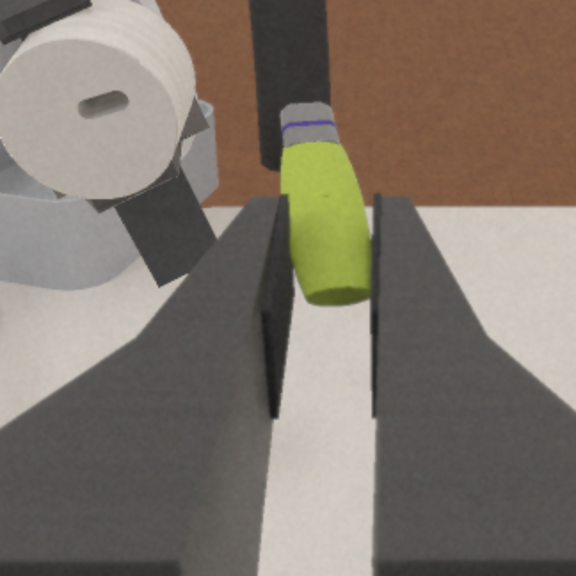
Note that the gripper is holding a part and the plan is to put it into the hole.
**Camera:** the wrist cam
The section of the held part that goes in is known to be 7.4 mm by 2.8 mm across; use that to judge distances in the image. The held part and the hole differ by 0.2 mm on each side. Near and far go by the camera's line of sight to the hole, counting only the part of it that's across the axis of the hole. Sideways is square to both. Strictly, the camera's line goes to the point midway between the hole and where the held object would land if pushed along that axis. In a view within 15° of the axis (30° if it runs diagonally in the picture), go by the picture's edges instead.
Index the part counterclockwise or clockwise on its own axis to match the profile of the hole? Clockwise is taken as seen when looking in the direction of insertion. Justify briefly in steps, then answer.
Across its leading end, its midline runs from (284, 111) to (326, 109)
Matched to the hole, that would run from (286, 117) to (325, 103)
So it's rolled about 18° clockwise
Answer: counterclockwise
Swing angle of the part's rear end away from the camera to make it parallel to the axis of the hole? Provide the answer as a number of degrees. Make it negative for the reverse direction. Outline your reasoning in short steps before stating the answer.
Leading end at (305, 110)
30 mm back along its center line: (324, 213)
If it were straight, that would be at (288, 226)
The difference has a component of 22.1 px closer to the camera
At about 7.24 px/mm, that's 22.1 / 7.24 = 3.1 mm
Its rear end leans asin(3.1 / 30) = 6° that way, so its leading end points farther from the camera
Answer: 6
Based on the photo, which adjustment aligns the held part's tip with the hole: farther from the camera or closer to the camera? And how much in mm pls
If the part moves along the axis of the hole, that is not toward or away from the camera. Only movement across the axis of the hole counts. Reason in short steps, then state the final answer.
Leading end at (305, 110), hole at (102, 105)
Gap along the axis ≈ 2.0 mm
Pushed straight in, it lands at (306, 104)
Its miss has a component of 66.8 px closer to the camera
Scale that way ≈ 6.16 px/mm
Offset = 66.8 / 6.16 = 10.8 mm
Answer: 10.8 mm farther
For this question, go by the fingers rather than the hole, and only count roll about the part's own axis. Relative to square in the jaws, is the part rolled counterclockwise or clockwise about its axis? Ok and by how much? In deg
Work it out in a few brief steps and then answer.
Across its leading end, its midline runs from (284, 111) to (326, 109)
Square in the fingers, that would run from (284, 111) to (326, 109)
So it's rolled about 0°
Answer: 0°
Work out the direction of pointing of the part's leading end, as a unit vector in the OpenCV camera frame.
[-0.15, -0.48, 0.86]
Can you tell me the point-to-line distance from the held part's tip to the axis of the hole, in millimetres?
29.1
